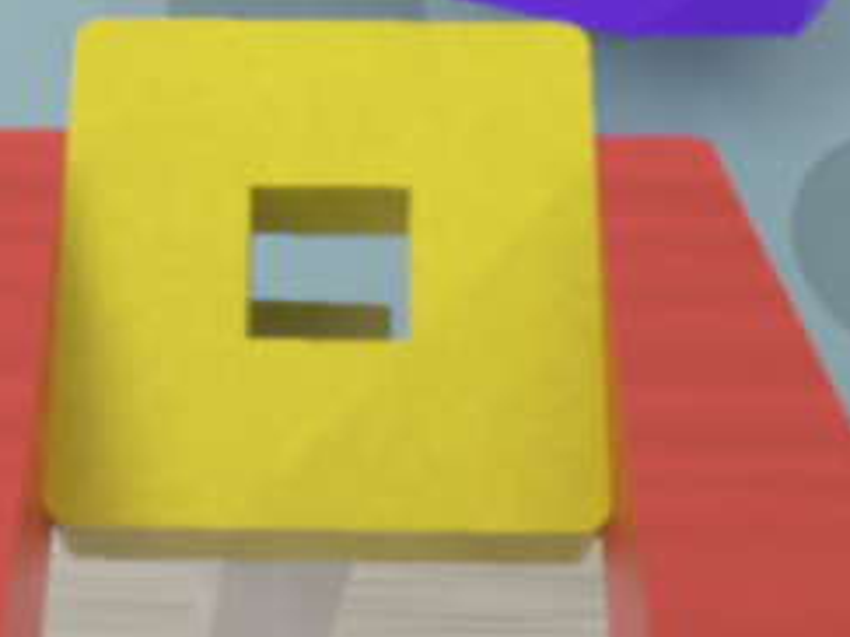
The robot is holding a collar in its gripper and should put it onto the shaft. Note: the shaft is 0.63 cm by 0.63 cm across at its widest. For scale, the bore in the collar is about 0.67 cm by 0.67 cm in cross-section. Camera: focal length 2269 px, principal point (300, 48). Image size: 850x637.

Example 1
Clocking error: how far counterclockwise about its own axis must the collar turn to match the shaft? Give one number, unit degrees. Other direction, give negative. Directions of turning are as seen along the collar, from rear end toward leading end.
1
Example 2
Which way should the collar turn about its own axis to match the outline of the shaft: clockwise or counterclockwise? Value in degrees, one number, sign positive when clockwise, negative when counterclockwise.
-1
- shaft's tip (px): (321, 365)
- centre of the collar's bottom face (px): (328, 308)
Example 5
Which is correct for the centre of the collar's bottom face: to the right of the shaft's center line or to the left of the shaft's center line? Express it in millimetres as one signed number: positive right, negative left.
0
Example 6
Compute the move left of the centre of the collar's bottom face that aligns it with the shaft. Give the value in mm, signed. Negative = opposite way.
0
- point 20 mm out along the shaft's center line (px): (382, 118)
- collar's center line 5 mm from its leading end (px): (329, 267)
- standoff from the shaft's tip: 3 mm
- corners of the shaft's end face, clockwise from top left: (250, 298), (390, 304), (395, 434), (250, 429)
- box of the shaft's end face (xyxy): [250, 298, 395, 434]
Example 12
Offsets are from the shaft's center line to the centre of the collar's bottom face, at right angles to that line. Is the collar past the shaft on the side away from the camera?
Yes
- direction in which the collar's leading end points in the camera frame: [0.01, 0.44, 0.90]
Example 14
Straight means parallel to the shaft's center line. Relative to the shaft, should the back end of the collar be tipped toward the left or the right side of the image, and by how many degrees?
Toward the right side, 4 degrees
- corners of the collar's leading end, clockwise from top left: (87, 75), (574, 80), (595, 567), (57, 560)
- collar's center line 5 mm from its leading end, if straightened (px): (342, 251)
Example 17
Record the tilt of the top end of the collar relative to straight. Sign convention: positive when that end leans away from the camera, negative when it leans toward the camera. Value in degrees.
-10°
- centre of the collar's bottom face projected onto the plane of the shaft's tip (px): (321, 338)
